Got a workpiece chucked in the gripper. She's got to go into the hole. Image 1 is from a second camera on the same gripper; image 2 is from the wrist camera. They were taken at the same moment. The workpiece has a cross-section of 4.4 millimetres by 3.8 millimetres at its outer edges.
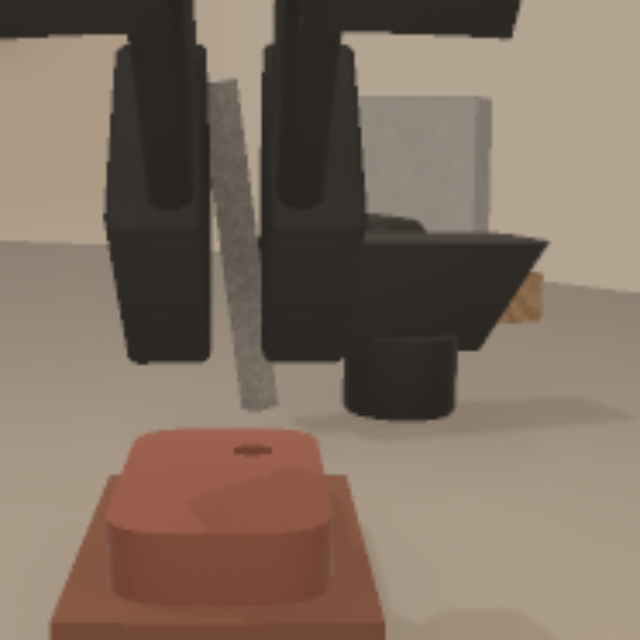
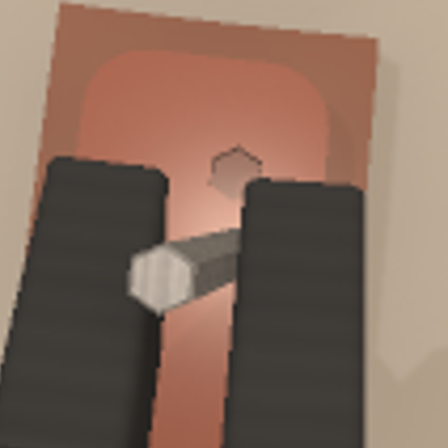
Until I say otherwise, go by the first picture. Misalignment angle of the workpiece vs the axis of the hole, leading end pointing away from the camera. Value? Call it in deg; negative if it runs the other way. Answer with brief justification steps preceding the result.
If it were straight, the workpiece would be seen about 77° from end-on
It's seen about 74° from end-on
Its top leans 77 - 74 = 3° nearer to the camera, so its leading end points further from the camera
Answer: 3
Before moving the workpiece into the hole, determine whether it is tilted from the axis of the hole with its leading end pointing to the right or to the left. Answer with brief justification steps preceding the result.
Leading end at [260, 405]
30 mm back along its center line: [222, 120]
If it were straight, that would be at [259, 118]
The difference has a component of 36.5 px to the left
At about 10.05 px/mm, that's 36.5 / 10.05 = 3.6 mm
Its top leans asin(3.6 / 30) = 7° that way, so its leading end points to the right
Answer: Right
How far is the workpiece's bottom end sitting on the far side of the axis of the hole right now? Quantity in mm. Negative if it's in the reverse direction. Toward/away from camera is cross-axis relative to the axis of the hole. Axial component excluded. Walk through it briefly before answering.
Leading end at [260, 405], hole at [252, 450]
Gap along the axis ≈ 6.8 mm
Pushed straight in, it lands at [260, 467]
Its miss has a component of 16.9 px nearer to the camera
Scale that way ≈ 2.43 px/mm
Offset = 16.9 / 2.43 = 7.0 mm
Answer: -7.0
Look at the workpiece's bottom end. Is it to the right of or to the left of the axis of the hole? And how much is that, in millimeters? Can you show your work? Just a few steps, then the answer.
Leading end at [260, 405], hole at [252, 450]
Gap along the axis ≈ 6.8 mm
Pushed straight in, it lands at [260, 467]
Its miss has a component of 7.8 px to the right
Scale that way ≈ 9.13 px/mm
Offset = 7.8 / 9.13 = 0.9 mm
Answer: Right, 0.9 mm
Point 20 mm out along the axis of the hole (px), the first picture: [251, 273]
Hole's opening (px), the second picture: [236, 173]
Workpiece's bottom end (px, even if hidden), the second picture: [237, 253]
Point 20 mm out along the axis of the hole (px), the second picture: [235, 159]
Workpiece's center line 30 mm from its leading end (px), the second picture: [173, 275]
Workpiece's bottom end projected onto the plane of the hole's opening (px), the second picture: [237, 252]
